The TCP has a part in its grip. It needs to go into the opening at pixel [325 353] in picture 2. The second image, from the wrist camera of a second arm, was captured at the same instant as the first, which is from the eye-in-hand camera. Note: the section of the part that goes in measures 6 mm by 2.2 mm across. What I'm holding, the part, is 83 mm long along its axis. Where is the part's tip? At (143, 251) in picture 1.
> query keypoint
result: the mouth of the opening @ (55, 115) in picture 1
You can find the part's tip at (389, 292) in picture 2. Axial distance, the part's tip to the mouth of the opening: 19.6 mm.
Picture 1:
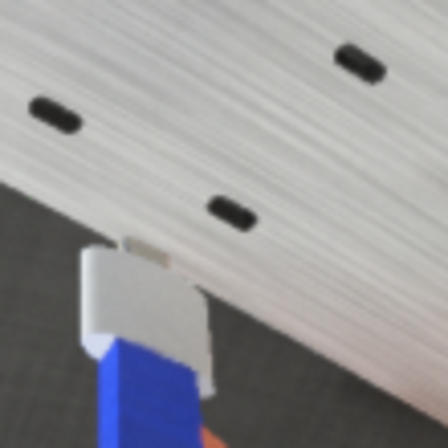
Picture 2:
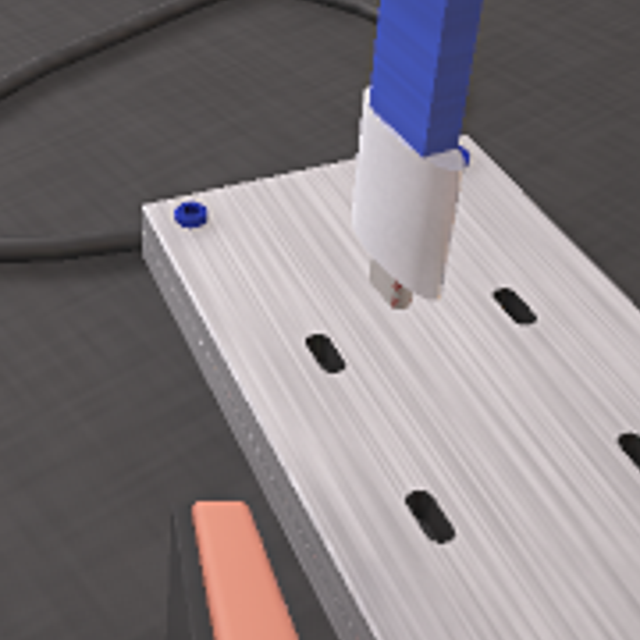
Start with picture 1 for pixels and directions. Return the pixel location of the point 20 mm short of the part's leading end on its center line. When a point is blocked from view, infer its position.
(148, 363)
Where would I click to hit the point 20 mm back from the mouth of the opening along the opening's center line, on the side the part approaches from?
(52, 206)
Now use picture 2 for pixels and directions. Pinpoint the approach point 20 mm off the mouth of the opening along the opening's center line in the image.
(338, 223)
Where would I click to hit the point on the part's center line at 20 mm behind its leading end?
(411, 131)
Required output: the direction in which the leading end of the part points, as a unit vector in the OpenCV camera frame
[0.06, 0.79, 0.61]
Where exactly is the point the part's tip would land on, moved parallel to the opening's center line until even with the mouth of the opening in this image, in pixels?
(371, 421)
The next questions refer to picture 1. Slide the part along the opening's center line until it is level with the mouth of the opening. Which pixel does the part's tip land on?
(139, 159)
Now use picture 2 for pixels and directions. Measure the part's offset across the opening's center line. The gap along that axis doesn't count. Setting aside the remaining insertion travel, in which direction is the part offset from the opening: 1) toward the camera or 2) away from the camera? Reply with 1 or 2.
1
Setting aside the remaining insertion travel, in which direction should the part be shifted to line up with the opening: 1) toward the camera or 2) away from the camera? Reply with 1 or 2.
2
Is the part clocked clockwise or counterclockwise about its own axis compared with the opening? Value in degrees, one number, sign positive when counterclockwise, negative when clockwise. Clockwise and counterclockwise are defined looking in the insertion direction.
4
